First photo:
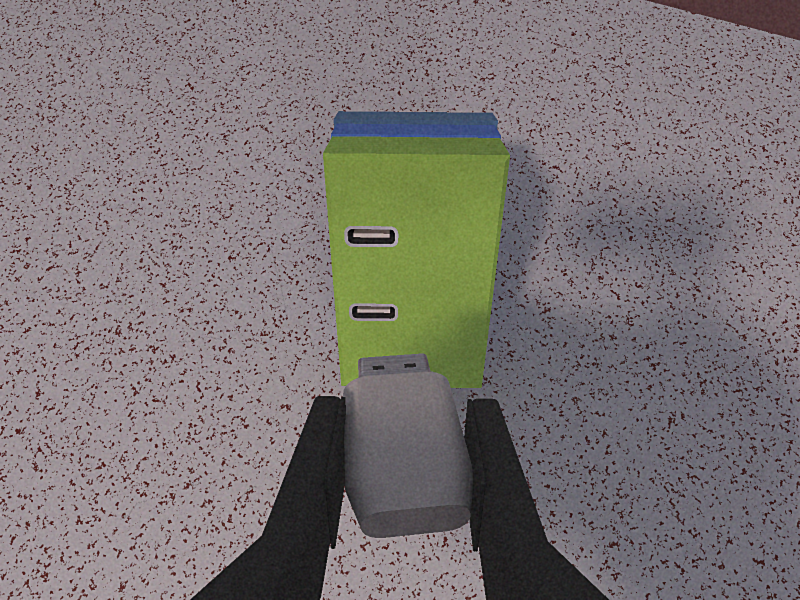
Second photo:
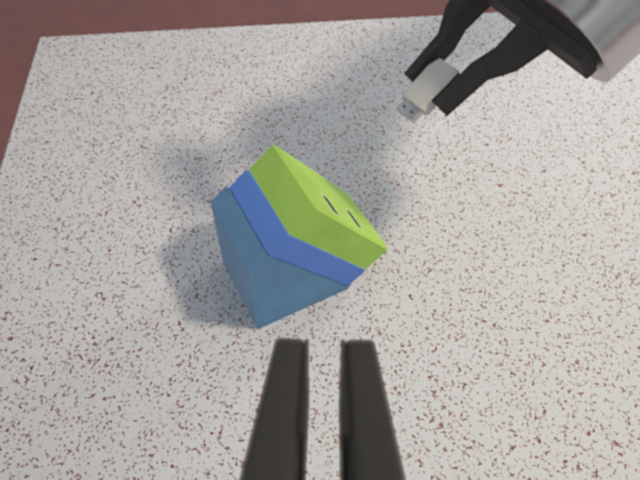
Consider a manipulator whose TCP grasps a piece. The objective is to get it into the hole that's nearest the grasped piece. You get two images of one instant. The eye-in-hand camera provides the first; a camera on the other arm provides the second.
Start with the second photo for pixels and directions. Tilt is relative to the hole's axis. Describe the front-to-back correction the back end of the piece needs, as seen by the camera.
Leaning toward the camera
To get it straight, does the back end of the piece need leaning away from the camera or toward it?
Toward the camera
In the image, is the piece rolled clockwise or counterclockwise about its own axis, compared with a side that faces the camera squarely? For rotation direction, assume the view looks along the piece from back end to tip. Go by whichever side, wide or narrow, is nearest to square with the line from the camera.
Clockwise
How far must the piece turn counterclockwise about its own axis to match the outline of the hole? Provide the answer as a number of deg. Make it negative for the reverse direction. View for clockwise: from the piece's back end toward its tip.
0
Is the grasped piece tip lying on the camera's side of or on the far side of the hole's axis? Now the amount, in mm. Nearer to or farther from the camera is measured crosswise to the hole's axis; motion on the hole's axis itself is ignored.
Far side, 4 mm
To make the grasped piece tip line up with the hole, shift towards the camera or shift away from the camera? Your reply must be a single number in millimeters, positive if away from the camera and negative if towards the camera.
-4
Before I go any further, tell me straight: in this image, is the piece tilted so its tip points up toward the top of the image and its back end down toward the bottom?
No
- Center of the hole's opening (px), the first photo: [371, 236]
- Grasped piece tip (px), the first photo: [392, 362]
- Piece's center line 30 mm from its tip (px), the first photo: [413, 502]
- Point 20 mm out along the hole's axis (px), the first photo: [366, 268]
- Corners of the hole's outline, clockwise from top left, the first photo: [347, 228], [394, 229], [394, 244], [348, 243]
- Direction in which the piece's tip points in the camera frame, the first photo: [-0.11, -0.57, 0.81]
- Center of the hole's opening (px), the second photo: [330, 204]
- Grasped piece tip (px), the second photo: [404, 116]
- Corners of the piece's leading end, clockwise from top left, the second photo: [395, 107], [411, 120], [414, 124], [398, 111]
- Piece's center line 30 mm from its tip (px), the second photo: [445, 71]
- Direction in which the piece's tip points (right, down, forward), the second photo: [-0.67, 0.73, 0.14]
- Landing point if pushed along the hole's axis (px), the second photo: [322, 194]
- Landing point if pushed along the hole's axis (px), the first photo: [399, 234]
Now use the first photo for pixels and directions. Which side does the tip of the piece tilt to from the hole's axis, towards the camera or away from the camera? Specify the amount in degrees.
Towards, 2°
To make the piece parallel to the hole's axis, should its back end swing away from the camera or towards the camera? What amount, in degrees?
Towards, 2°
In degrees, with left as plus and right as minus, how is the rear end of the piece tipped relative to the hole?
-8°
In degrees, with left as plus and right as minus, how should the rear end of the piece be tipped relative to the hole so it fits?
+8°
